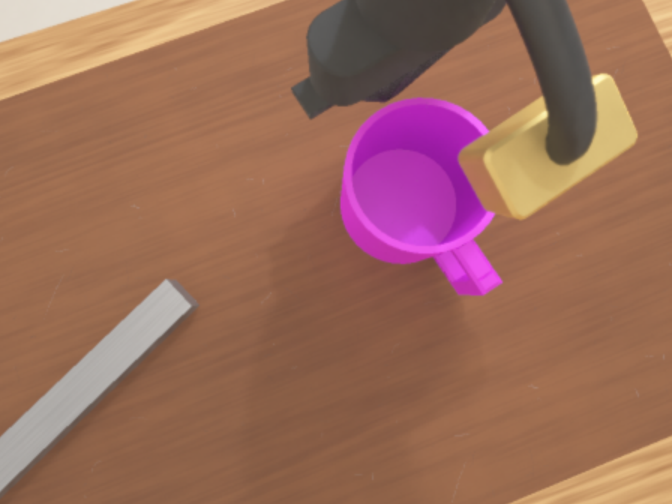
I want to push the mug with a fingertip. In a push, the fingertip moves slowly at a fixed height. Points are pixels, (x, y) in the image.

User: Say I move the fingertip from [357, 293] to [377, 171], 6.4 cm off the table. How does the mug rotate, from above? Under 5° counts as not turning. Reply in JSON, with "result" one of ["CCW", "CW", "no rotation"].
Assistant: {"result": "CW"}
